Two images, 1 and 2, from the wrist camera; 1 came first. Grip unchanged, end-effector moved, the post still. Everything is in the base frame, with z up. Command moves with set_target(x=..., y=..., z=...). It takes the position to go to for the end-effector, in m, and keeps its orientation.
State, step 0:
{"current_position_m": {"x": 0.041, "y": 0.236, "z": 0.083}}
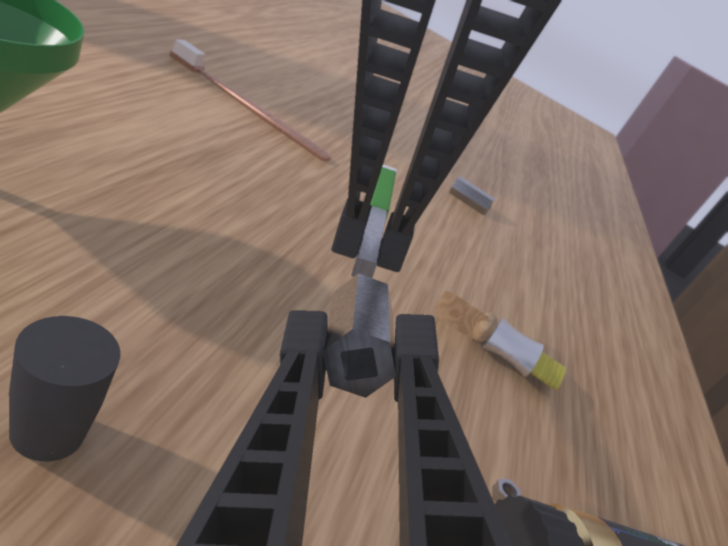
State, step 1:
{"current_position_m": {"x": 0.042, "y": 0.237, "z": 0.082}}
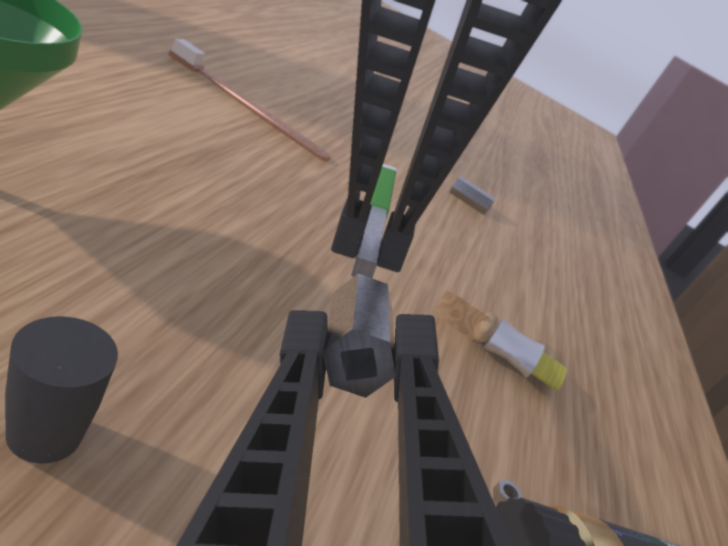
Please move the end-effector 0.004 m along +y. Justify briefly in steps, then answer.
Now at {"x": 0.042, "y": 0.237, "z": 0.082}
Move by {"x": 0.000, "y": 0.004, "z": 0.000}
x: 0.042 + 0.000 = 0.042
y: 0.237 + 0.004 = 0.241
z: 0.082 + 0.000 = 0.082
So: set_target(x=0.042, y=0.241, z=0.082)
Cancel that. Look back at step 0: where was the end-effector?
{"x": 0.041, "y": 0.236, "z": 0.083}
